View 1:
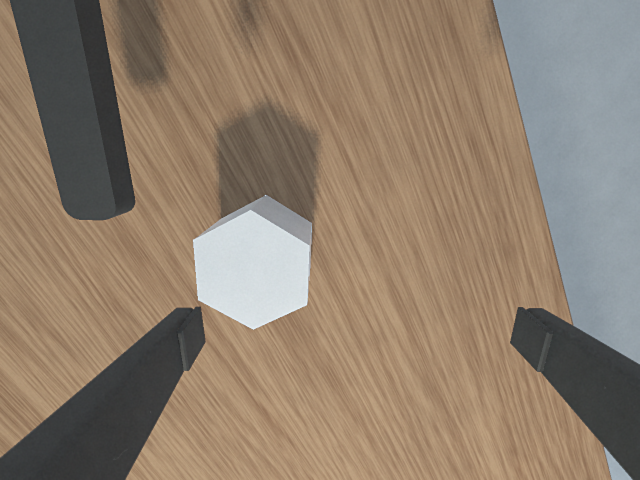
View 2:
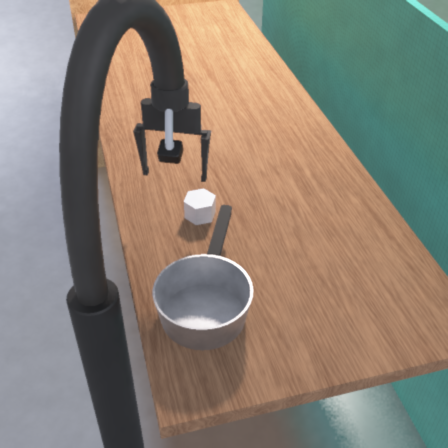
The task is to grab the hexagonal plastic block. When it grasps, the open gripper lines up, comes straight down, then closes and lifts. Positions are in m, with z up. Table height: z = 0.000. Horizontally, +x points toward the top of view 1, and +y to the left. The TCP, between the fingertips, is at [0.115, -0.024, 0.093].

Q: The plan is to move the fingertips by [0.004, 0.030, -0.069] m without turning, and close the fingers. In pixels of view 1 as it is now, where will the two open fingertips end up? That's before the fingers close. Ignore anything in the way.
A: [194, 248] and [387, 248]

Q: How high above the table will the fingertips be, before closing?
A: 0.024 m

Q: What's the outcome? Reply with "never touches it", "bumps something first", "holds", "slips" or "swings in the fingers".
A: holds
